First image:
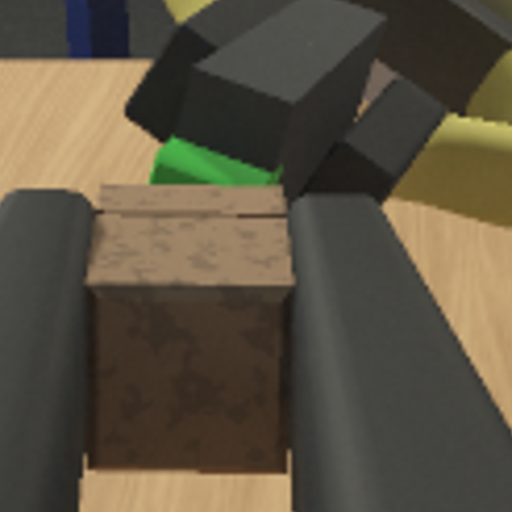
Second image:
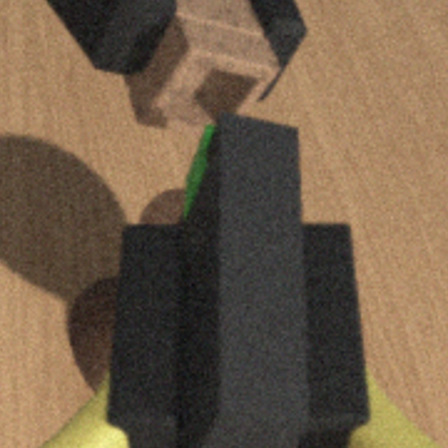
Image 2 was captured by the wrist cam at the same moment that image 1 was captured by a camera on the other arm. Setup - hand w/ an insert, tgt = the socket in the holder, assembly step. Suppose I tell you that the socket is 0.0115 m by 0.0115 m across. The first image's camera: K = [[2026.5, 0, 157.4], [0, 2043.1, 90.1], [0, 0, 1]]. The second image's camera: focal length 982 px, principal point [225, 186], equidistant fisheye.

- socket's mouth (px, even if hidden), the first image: [190, 269]
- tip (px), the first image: [189, 224]
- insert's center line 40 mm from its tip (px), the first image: [300, 115]
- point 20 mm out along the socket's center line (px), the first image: [191, 192]
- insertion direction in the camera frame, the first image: [-0.02, 0.29, -0.96]
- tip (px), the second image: [231, 155]
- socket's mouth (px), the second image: [209, 98]
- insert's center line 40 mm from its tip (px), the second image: [232, 396]
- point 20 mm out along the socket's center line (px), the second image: [249, 203]
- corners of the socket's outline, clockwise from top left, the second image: [196, 64], [260, 79], [222, 130], [158, 118]
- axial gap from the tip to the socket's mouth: 11.2 mm
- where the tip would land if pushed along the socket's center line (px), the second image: [210, 98]
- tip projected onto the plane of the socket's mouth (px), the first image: [188, 269]
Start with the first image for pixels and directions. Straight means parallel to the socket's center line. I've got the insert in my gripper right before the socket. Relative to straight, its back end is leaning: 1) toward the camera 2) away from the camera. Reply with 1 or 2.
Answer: 2
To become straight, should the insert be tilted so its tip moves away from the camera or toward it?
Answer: It should be tilted so its tip moves away from the camera.
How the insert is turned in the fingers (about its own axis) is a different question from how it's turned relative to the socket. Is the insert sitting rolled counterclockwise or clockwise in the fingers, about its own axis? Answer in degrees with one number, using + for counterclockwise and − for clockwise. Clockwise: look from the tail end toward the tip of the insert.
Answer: -17
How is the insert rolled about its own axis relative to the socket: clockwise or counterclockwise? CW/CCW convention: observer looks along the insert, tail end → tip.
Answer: counterclockwise
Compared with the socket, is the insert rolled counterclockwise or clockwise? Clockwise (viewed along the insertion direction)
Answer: counterclockwise
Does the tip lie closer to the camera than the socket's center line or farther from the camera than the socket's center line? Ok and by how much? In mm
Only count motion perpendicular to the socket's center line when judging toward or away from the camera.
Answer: 0.0 mm
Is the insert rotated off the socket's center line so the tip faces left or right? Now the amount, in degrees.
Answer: left, 18°
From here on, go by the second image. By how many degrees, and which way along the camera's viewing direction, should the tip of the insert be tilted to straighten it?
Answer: 12° toward the camera
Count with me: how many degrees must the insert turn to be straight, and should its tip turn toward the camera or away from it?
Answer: 12 degrees, toward the camera.
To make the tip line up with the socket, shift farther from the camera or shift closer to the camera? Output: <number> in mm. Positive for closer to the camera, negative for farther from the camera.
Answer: 0.1
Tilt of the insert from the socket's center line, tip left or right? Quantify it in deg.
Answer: right, 14°
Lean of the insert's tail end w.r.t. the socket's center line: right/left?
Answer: left
